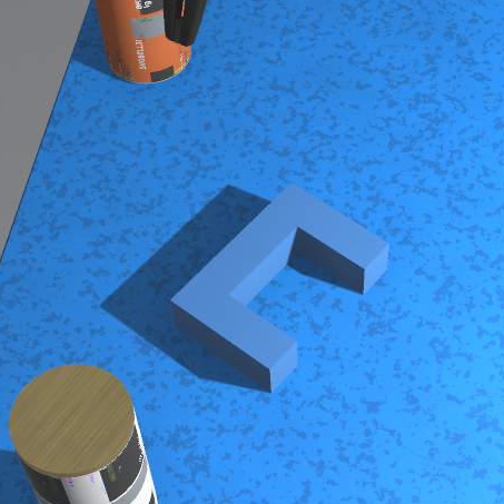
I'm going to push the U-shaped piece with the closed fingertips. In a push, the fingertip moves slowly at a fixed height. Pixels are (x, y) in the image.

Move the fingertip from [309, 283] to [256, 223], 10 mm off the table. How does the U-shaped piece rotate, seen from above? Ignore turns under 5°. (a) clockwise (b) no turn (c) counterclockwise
c
